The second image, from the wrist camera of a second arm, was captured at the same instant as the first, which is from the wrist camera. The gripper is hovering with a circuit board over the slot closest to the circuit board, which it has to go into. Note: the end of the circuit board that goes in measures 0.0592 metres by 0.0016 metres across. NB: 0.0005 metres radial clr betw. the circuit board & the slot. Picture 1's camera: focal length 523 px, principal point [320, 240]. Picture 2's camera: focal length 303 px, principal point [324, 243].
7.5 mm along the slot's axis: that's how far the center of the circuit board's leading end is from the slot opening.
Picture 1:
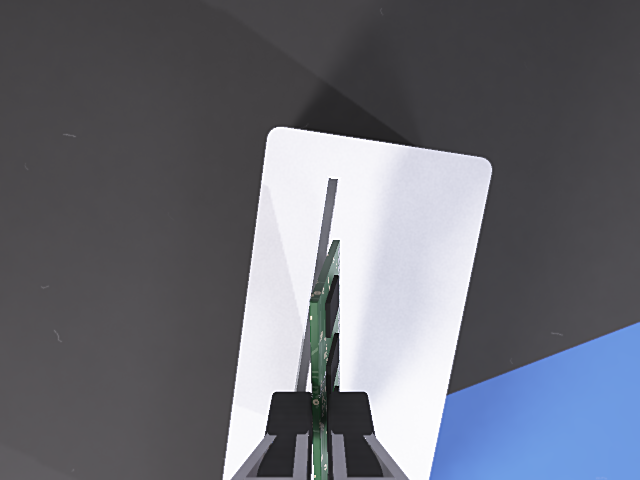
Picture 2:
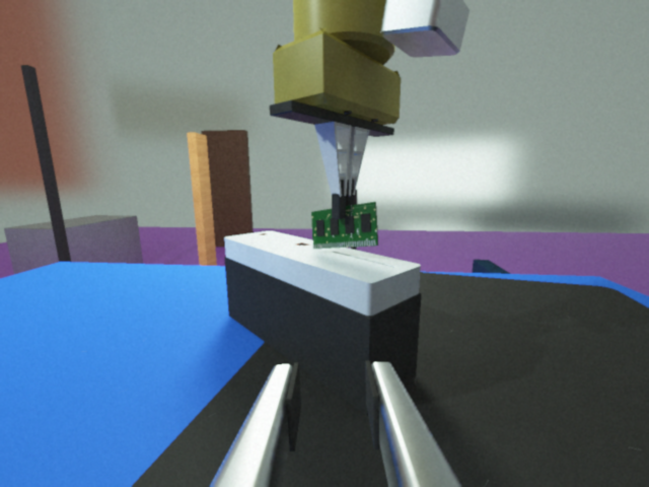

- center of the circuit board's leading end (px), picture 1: [336, 351]
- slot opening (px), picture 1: [315, 295]
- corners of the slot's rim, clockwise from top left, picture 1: [328, 178], [338, 179], [304, 403], [294, 401]
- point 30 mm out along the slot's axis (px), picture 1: [314, 336]
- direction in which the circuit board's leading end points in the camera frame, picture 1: [0.16, -0.35, 0.92]
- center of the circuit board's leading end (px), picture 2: [343, 247]
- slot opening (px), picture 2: [360, 258]
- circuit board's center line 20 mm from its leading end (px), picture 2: [341, 221]
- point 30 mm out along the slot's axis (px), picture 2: [361, 218]
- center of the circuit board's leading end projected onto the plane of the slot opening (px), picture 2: [343, 257]
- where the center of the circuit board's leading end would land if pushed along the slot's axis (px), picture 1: [335, 340]
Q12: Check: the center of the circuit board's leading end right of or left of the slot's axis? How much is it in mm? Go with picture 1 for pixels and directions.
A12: right, 4.7 mm
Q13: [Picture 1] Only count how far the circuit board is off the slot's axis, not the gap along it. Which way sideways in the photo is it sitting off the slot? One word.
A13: right
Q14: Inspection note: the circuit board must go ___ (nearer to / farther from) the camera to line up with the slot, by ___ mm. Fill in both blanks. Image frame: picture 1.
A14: Nearer to, 12.5 mm
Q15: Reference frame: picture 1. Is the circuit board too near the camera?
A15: No
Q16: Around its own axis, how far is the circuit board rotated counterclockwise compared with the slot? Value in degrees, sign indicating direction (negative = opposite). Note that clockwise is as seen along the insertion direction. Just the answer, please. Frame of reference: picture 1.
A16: 8.5
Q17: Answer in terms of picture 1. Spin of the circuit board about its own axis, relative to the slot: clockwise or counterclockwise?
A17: counterclockwise
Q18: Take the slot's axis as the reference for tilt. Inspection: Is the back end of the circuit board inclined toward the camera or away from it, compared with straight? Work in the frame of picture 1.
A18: The back end is inclined 10.3° away from the camera.
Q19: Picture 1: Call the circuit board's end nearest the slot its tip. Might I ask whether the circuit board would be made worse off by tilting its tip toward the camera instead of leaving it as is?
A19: Yes
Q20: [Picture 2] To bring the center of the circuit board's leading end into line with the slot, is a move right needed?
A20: yes
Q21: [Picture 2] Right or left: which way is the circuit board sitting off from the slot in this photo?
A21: left
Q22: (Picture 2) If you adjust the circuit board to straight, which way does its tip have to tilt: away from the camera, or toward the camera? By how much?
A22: Away from the camera, 13.5 degrees
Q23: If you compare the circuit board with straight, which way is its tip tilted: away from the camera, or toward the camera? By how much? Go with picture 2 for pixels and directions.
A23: Toward the camera, 13.5 degrees
